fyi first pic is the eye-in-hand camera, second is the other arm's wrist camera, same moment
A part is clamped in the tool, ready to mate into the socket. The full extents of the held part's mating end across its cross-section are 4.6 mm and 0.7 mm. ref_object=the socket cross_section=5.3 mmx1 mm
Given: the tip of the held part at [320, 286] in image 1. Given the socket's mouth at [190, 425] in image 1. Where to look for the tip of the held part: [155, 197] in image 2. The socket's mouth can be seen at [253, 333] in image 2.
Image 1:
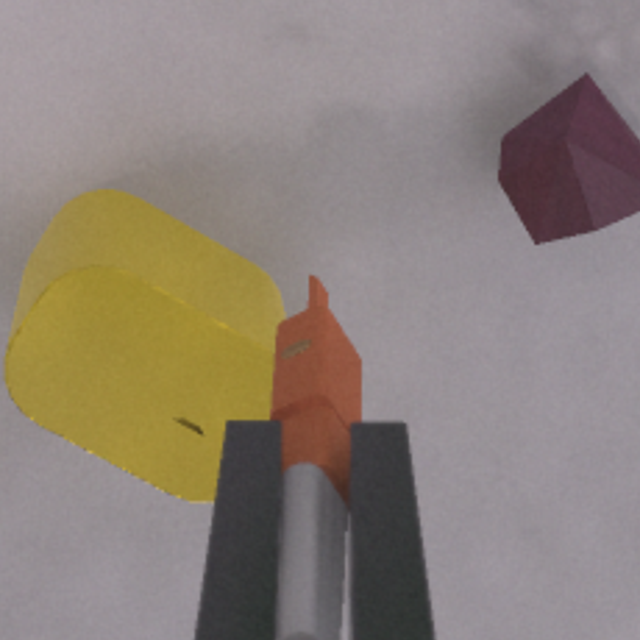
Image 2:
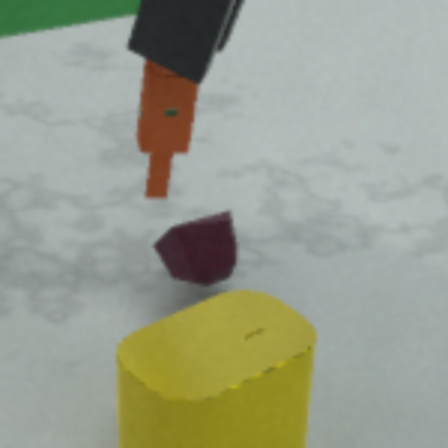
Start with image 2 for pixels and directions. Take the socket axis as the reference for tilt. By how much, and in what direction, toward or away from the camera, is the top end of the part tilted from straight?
8° toward the camera
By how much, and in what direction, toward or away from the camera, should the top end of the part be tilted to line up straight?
8° away from the camera
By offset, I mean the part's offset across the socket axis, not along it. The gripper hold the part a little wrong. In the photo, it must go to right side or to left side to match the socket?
Right side
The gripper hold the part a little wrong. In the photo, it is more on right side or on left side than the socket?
Left side
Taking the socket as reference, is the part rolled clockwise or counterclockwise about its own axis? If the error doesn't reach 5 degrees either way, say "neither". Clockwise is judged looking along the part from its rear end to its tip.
clockwise
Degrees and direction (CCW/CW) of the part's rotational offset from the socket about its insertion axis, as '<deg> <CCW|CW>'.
27 CW
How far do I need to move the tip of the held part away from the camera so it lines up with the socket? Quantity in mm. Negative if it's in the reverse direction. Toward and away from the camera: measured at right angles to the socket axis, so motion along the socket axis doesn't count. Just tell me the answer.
-24
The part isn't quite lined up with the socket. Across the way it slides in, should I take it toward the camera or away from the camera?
toward
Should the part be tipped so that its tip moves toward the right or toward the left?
Its tip should move toward the right.
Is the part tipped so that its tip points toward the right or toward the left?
Its tip points toward the left.
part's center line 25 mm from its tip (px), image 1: [317, 401]
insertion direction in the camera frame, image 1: [-0.02, -0.36, 0.93]
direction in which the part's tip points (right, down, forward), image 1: [0.08, -0.49, 0.87]
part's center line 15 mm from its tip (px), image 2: [163, 138]
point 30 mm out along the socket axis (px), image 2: [260, 204]
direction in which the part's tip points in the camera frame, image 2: [-0.21, 0.67, 0.71]
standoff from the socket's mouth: 17 mm
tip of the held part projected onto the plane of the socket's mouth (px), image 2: [155, 265]
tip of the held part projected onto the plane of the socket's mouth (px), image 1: [309, 240]
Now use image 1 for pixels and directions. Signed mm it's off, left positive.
-19 mm
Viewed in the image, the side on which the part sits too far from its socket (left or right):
Right
